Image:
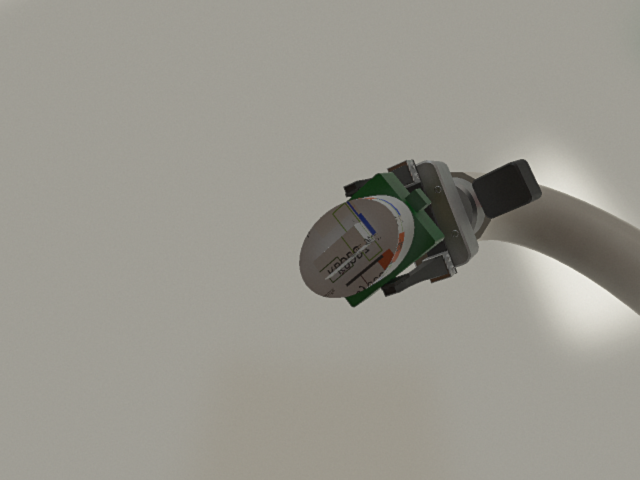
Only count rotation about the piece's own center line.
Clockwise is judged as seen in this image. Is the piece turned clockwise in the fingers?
no

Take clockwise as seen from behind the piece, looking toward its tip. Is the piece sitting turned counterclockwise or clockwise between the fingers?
clockwise
